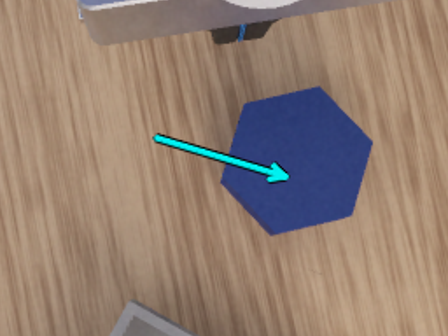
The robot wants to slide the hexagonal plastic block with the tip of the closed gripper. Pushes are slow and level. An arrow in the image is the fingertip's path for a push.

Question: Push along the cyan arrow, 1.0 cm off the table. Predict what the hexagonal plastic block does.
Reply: It slides, and turns counterclockwise by about 20° (seen from above).

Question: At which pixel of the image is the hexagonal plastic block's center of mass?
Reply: (294, 162)

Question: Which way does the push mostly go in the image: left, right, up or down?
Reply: right
